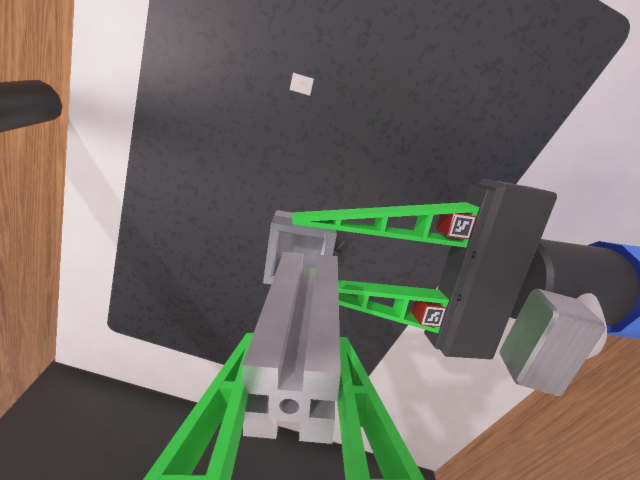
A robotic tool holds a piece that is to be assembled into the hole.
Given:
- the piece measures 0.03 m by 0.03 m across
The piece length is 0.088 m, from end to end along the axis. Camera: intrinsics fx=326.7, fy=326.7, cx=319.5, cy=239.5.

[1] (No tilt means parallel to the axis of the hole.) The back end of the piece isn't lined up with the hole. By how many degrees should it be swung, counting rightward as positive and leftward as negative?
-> +4°
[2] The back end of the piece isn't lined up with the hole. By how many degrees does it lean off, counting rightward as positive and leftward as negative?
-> -4°
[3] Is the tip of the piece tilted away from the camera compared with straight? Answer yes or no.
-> no
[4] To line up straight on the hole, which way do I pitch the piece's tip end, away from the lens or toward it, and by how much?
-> Away from the lens, 3°
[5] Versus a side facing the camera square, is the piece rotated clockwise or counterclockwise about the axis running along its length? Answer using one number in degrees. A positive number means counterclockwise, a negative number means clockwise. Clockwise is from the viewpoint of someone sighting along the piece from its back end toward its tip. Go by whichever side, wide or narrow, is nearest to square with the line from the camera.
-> +4
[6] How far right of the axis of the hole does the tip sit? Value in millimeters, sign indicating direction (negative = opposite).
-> +6.4
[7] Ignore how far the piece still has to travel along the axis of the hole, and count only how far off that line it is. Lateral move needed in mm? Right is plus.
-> -6.4 mm
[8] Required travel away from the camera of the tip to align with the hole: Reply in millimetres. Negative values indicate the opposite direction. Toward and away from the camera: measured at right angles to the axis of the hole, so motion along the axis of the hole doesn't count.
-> -0.8
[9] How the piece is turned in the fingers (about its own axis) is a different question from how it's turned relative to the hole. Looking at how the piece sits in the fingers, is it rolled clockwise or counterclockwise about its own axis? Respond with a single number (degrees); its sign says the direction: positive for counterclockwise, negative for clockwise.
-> 0
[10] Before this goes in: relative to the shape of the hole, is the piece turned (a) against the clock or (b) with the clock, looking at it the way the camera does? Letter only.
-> a
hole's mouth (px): (299, 258)
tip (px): (308, 278)
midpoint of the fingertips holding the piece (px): (296, 349)
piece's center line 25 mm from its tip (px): (305, 301)
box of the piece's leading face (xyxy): [281, 251, 337, 302]
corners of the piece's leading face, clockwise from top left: (283, 251), (337, 256), (332, 302), (281, 298)
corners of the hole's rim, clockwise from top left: (278, 232), (326, 240), (318, 283), (272, 276)
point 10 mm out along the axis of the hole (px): (298, 264)
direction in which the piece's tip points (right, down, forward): [0.04, -0.36, 0.93]
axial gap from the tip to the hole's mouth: 27.4 mm
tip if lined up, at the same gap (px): (297, 276)
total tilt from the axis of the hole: 5°
